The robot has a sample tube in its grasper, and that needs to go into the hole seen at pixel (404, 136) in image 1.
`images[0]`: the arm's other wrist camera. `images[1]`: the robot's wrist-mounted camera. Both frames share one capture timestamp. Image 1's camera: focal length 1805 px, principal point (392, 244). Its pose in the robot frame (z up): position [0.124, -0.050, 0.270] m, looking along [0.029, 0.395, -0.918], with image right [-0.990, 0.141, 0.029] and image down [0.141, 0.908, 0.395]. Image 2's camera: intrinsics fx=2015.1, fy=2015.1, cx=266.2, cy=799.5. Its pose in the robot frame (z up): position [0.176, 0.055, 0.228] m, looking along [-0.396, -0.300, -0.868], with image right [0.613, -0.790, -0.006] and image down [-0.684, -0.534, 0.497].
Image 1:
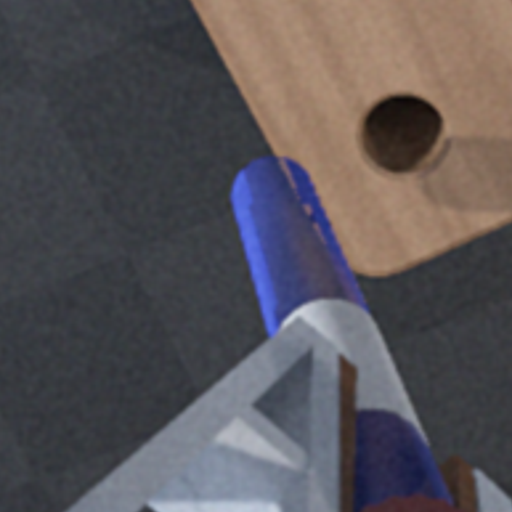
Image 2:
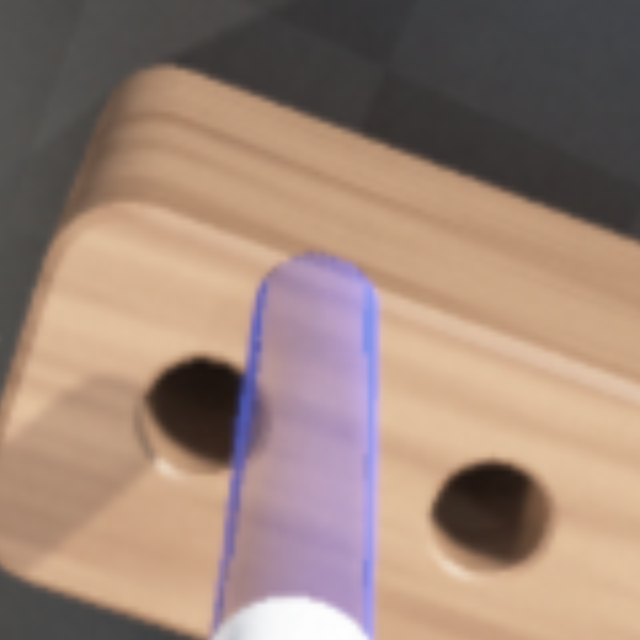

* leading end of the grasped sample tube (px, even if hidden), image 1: (273, 193)
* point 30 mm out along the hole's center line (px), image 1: (413, 231)
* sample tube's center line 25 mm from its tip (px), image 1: (297, 263)
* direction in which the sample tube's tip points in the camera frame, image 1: [-0.17, -0.32, 0.93]
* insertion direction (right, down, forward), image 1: [-0.03, -0.40, 0.92]
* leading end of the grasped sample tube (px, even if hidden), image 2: (315, 308)
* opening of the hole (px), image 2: (202, 420)
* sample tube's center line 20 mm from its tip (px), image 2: (306, 432)
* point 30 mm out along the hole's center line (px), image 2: (188, 558)
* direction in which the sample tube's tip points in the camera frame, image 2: [0.05, -0.62, 0.78]
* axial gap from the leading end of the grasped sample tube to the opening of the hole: 11.4 mm
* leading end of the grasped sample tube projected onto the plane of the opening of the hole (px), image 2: (313, 268)
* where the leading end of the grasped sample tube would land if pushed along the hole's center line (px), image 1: (276, 159)

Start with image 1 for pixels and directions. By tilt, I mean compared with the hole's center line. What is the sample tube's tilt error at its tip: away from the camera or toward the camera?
The tip is off by 4° away from the camera.

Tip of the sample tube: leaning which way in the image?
Left

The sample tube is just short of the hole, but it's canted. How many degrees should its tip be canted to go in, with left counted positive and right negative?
-8°
